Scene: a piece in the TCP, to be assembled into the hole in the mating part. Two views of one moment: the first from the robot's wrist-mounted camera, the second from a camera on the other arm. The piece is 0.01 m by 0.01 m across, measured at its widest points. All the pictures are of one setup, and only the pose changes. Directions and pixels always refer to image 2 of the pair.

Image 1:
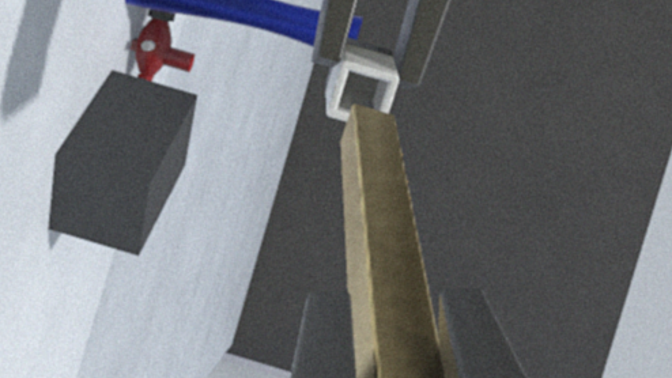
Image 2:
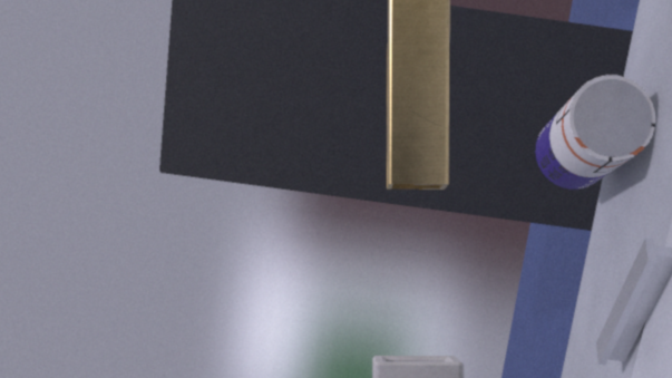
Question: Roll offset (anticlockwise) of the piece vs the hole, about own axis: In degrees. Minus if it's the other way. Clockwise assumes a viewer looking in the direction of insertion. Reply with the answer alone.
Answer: 0.0

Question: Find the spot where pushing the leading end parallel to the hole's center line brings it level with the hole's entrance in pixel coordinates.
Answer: (416, 358)

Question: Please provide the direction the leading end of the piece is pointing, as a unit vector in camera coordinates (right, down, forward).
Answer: [0.00, 1.00, 0.02]

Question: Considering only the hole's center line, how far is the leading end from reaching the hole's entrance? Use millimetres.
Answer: 29 mm

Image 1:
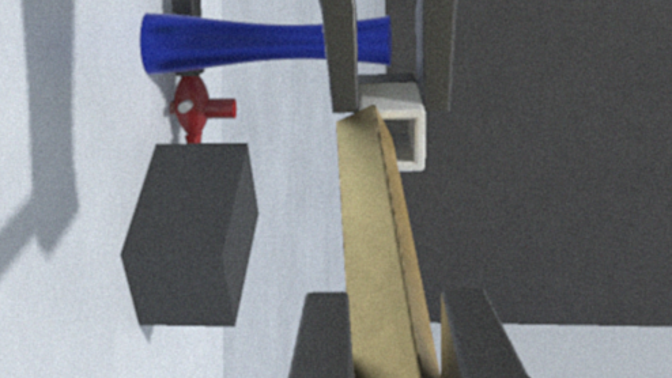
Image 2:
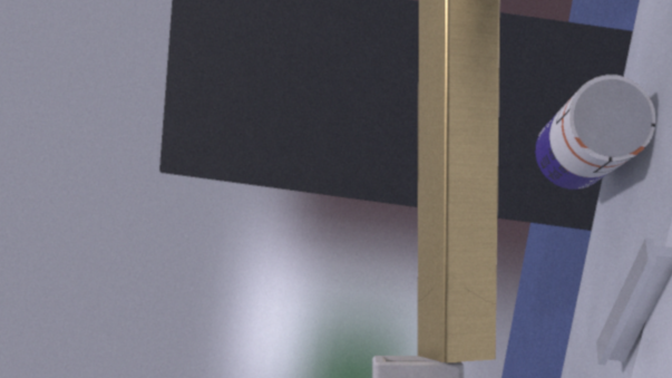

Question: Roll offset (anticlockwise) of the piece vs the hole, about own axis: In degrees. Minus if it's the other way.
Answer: +24.7

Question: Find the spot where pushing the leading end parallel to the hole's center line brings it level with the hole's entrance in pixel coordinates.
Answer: (455, 360)

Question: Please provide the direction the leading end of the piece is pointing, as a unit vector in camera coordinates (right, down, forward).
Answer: [0.00, 1.00, 0.07]

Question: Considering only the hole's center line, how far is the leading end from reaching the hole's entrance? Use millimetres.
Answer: 0 mm

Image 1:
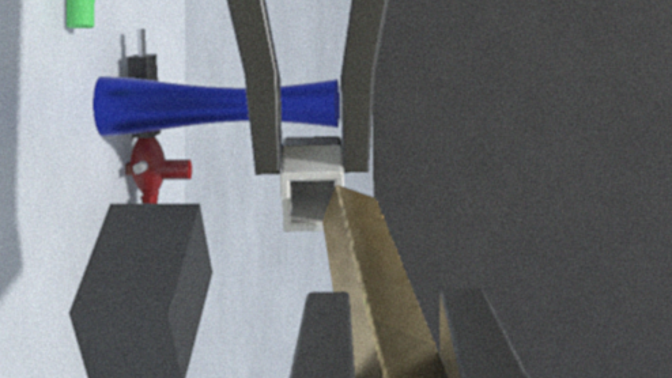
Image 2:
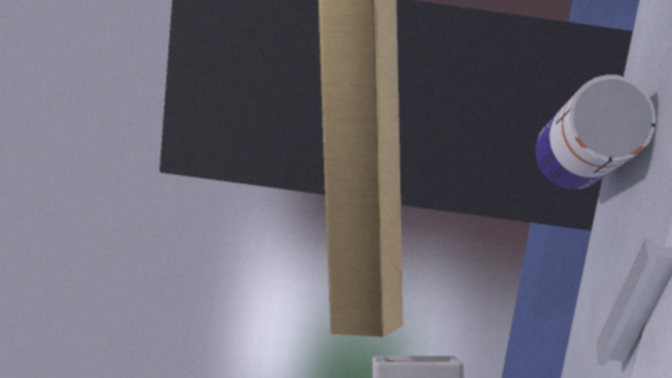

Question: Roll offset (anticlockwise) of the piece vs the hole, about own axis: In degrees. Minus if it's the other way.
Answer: -21.3

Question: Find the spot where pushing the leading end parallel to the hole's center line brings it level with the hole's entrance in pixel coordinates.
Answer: (367, 358)

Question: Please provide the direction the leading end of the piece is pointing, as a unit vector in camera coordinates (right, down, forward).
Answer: [0.03, 0.98, 0.18]

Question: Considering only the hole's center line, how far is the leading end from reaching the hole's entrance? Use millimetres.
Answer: 5 mm
